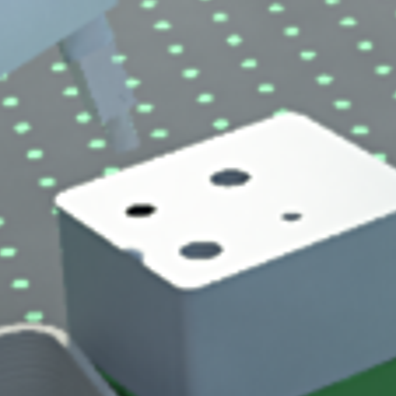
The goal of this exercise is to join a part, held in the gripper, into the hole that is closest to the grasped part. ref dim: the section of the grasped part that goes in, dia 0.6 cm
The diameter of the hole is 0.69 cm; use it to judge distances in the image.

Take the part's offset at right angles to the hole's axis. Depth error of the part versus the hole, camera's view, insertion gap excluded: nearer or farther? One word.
farther

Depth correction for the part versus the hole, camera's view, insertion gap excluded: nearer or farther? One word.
nearer

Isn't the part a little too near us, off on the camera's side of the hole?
No

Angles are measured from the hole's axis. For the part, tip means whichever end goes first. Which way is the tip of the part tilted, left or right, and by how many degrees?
Right, 15 degrees

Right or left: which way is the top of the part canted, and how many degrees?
Left, 15 degrees

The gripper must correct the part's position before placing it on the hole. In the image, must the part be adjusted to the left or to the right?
To the right

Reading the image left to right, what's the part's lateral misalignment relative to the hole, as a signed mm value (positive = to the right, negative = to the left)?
-2.0 mm
